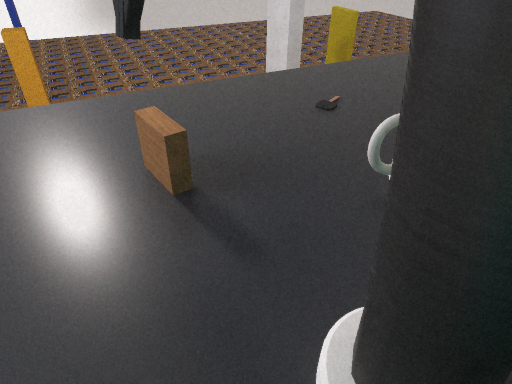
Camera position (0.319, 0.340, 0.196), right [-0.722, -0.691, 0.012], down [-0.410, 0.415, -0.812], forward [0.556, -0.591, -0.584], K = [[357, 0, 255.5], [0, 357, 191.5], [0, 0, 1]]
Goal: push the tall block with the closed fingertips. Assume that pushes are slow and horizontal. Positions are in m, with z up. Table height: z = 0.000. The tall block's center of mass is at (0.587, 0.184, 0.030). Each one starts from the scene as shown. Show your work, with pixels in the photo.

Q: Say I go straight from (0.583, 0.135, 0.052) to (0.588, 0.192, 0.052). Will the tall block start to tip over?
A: Center of mass: (163, 149)
Path: (204, 114) to (151, 131)
The push is 0.052 m up, and the edge of the base is 0.011 m past the center of mass.
Tipping takes table friction over about 0.2, and most tables have more.
Answer: Yes.

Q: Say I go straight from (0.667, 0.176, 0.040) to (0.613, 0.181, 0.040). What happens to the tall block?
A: Center of mass: (163, 149)
Path: (124, 112) to (148, 130)
The line of the push goes through the center of mass.
That leaves almost no lever to turn it.
Answer: It slides along with almost no turn.

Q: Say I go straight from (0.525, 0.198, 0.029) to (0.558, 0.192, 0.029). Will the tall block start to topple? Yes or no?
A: Center of mass: (163, 149)
Path: (192, 182) to (174, 165)
The push is 0.029 m up, and the edge of the base is 0.033 m past the center of mass.
Tipping takes table friction over about 1.1, and most tables have less.
Answer: No
